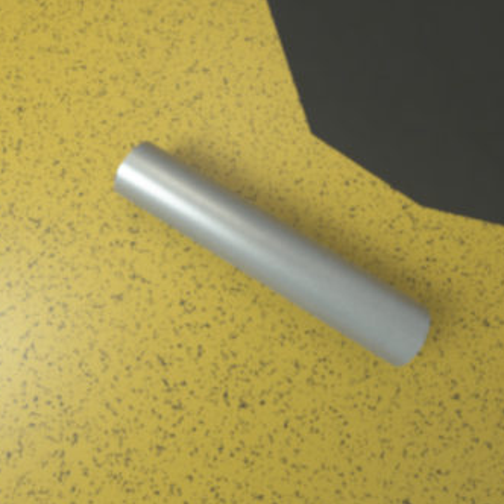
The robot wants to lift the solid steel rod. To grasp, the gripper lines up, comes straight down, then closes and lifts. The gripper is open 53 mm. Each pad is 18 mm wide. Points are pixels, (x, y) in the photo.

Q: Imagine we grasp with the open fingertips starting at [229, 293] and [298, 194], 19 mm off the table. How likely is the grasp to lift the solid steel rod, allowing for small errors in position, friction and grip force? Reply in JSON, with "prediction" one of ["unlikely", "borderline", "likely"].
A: {"prediction": "borderline"}
